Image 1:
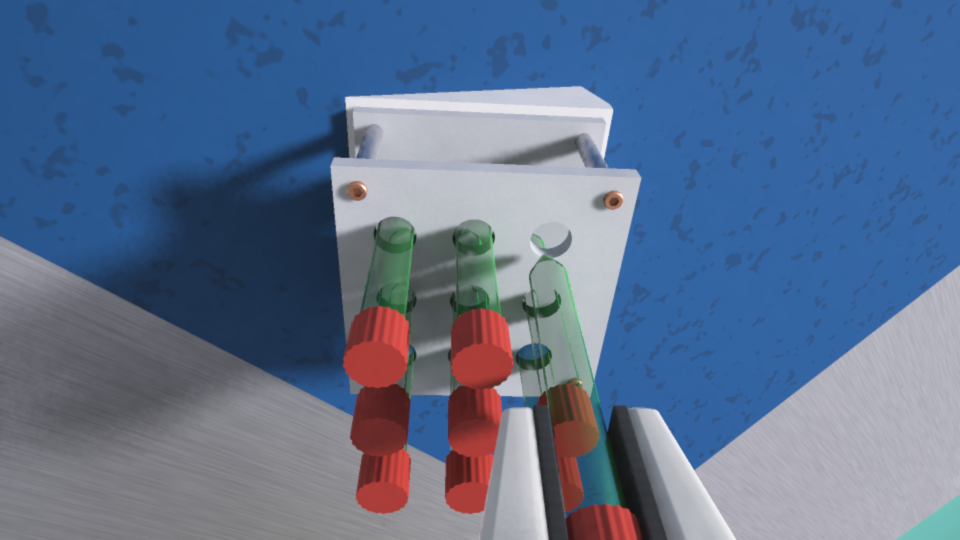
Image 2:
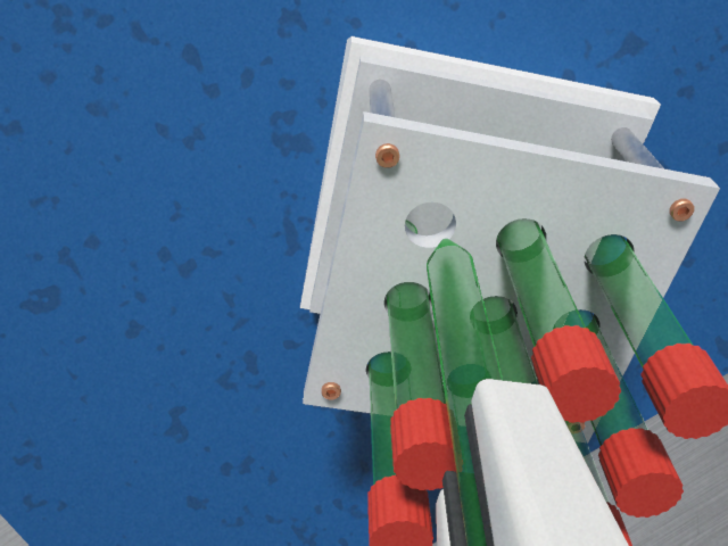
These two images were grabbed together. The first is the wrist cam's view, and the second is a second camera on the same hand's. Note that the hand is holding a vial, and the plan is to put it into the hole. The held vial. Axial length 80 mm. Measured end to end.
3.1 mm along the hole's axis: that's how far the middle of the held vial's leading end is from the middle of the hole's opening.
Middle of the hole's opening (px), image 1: (551, 240)
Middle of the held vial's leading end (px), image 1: (544, 258)
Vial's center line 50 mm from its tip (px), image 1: (576, 416)
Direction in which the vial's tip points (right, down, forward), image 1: [-0.01, -0.56, 0.83]
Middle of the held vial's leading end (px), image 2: (445, 243)
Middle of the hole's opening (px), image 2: (430, 225)
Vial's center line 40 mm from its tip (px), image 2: (473, 387)
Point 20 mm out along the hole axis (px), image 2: (441, 282)
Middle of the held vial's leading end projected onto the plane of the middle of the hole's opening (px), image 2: (443, 235)
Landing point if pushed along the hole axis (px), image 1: (542, 251)

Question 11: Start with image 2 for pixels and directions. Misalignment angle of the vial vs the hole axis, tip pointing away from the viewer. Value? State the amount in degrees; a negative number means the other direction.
-1.3

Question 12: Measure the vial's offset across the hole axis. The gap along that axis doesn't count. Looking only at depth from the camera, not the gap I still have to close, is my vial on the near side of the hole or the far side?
It's on the far side.

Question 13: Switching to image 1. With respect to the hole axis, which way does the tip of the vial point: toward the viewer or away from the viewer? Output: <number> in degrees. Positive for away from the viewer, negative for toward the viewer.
0.7

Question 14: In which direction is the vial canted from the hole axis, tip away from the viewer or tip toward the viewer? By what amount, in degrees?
Away, 0.7 degrees
